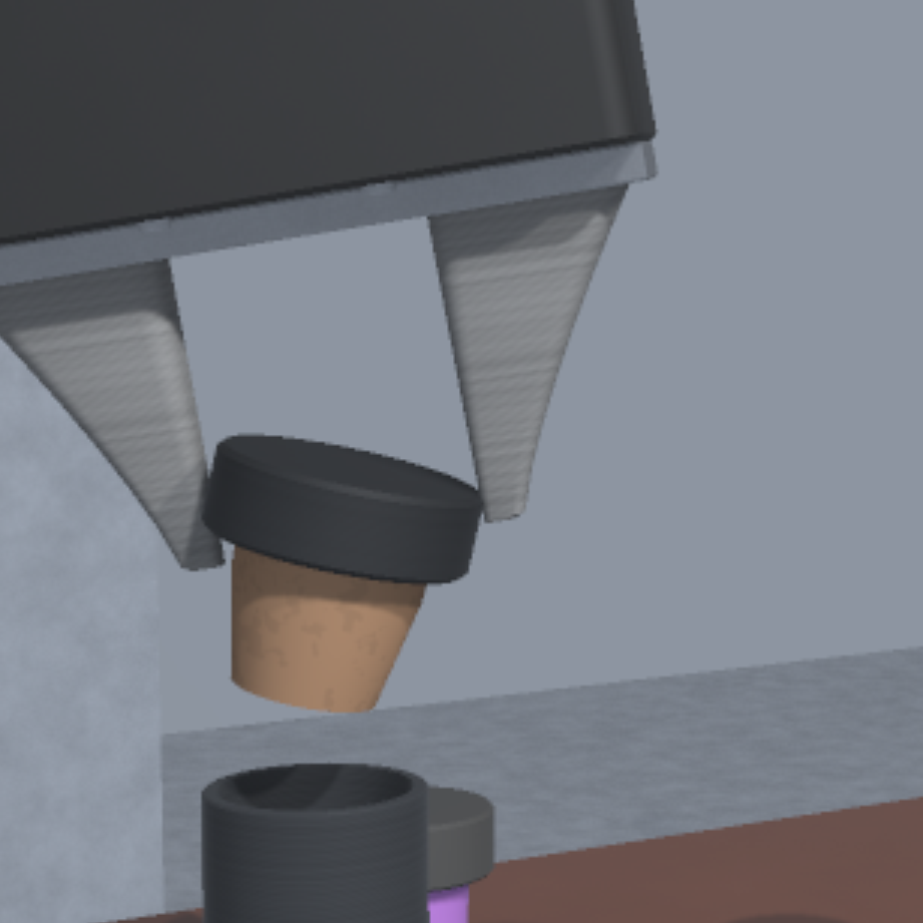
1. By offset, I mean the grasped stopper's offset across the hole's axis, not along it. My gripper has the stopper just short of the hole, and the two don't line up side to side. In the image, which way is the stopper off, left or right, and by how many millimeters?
Left, 1.7 mm
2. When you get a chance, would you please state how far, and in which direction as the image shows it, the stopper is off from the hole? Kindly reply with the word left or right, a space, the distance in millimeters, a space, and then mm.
left 1.7 mm
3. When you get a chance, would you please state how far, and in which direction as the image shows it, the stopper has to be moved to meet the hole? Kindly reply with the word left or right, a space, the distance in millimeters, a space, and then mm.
right 1.7 mm
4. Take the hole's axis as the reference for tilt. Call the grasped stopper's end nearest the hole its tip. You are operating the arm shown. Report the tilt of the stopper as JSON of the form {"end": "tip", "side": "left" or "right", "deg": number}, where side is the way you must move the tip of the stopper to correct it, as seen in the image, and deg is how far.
{"end": "tip", "side": "right", "deg": 12.5}
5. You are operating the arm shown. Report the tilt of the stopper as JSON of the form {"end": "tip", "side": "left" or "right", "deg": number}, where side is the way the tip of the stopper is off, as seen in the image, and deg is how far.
{"end": "tip", "side": "left", "deg": 12.5}
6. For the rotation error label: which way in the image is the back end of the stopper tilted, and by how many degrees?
Right, 12.5°
